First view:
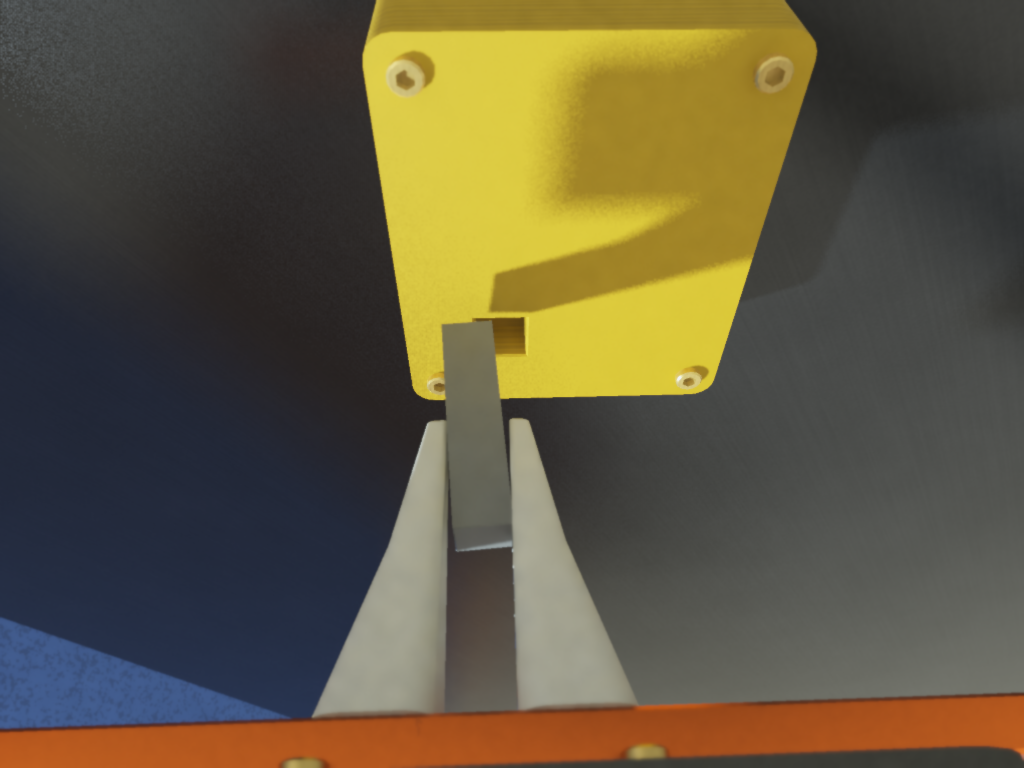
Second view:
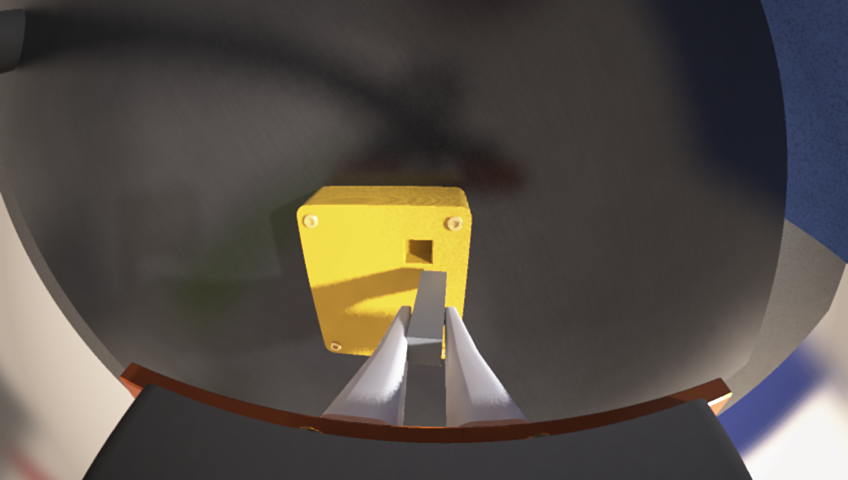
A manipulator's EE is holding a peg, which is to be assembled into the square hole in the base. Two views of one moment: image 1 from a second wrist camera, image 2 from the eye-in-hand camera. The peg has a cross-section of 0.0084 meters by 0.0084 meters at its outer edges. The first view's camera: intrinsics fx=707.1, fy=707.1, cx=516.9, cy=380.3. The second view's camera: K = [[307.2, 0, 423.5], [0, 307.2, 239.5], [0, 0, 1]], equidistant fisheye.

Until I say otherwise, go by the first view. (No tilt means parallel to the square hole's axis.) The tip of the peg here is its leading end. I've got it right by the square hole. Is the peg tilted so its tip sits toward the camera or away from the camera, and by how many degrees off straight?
Tip toward the camera, 7°

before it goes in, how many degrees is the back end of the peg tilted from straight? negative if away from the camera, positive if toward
-7°

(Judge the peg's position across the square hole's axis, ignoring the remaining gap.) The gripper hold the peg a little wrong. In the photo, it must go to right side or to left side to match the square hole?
Right side

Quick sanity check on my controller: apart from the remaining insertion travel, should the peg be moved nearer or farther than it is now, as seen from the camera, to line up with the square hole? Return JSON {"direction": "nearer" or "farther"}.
{"direction": "farther"}

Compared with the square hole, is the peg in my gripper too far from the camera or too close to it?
It's too close to the camera.

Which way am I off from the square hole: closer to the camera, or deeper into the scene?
Closer to the camera.

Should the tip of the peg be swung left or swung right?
It should be swung right.

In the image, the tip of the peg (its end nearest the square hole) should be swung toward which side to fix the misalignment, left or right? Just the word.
right

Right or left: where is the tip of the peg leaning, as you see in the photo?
left
